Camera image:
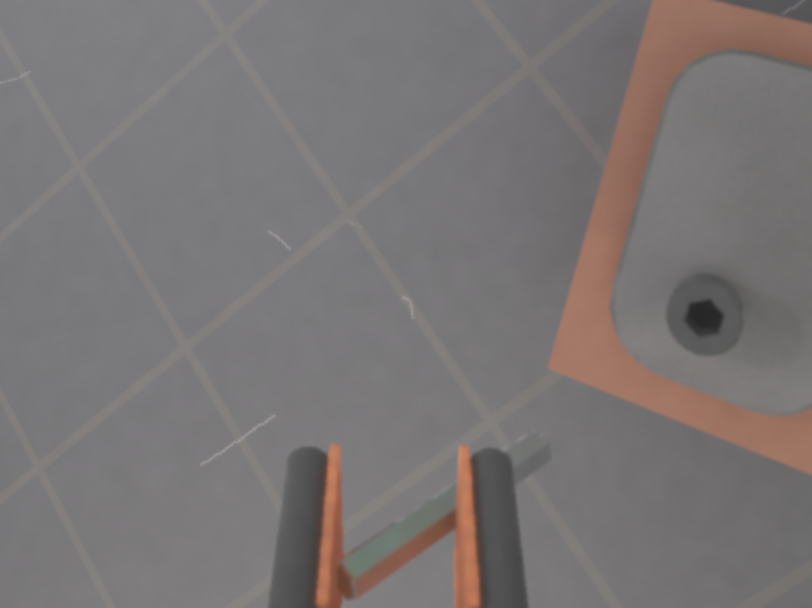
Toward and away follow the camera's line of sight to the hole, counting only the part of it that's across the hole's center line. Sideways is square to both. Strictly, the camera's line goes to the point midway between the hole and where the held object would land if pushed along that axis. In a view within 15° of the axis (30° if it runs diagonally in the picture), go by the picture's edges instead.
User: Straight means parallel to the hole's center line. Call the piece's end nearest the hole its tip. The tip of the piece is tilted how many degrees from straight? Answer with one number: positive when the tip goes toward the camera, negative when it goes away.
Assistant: +26°
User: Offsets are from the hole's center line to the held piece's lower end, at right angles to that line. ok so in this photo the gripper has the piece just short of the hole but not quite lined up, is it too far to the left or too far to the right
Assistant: too far to the left
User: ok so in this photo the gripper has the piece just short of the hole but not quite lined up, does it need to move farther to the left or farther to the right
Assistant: farther to the right
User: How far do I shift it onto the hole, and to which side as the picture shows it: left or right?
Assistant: 11.5 mm to the right
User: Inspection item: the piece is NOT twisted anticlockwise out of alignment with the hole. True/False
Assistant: False
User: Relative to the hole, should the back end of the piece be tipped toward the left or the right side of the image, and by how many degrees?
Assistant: Toward the right side, 19 degrees
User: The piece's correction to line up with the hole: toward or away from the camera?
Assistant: Toward
